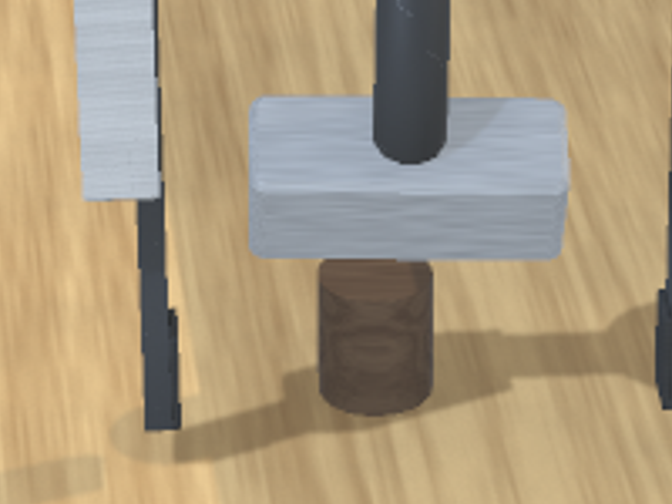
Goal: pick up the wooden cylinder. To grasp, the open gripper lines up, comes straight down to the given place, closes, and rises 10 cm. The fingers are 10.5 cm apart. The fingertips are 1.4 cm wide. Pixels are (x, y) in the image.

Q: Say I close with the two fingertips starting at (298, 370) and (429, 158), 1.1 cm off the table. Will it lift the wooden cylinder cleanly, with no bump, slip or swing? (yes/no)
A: no
